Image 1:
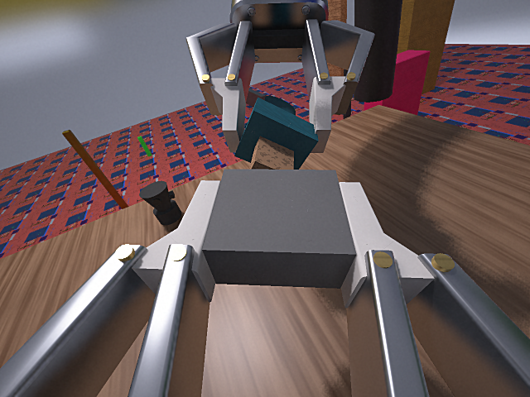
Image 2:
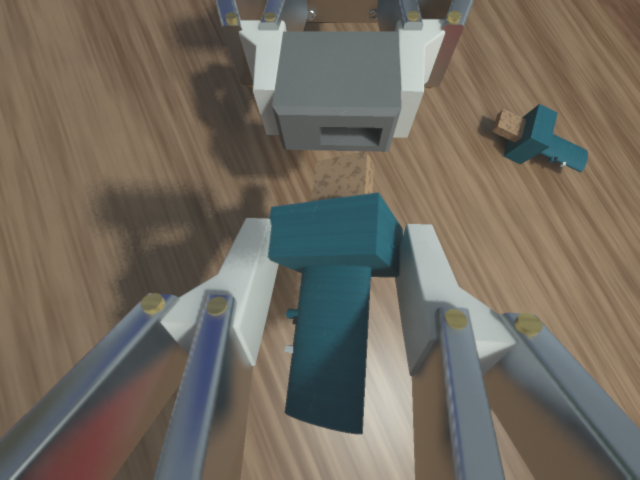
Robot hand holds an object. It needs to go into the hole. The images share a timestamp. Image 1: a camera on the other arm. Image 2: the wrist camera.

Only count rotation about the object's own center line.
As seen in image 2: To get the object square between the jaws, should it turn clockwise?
yes
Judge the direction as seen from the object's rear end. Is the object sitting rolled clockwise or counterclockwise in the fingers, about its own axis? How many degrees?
26 deg counterclockwise
